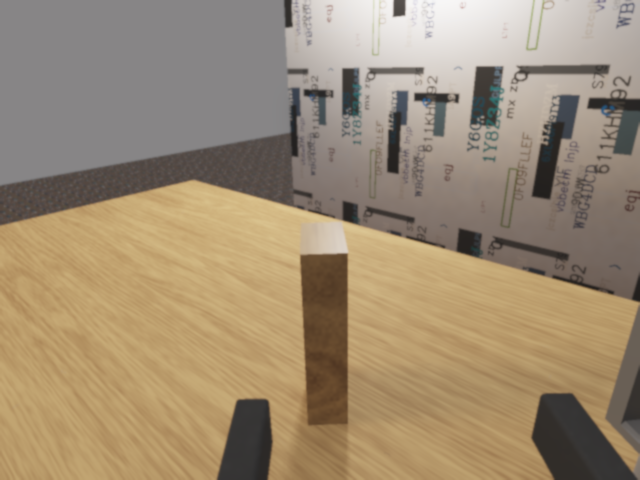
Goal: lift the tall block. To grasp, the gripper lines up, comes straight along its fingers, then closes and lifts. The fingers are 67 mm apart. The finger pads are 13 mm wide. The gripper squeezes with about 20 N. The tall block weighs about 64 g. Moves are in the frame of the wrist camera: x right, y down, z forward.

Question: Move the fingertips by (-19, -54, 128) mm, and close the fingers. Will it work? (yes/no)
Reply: yes

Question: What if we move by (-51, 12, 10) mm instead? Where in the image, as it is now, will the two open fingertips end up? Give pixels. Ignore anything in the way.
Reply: (94, 447) and (334, 443)
